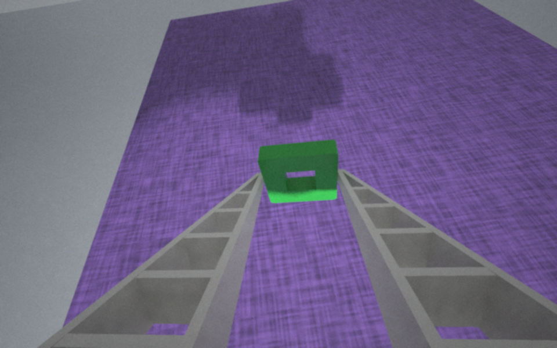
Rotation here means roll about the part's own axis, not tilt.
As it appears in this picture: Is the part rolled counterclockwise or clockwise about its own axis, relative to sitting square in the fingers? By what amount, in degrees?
4° counterclockwise
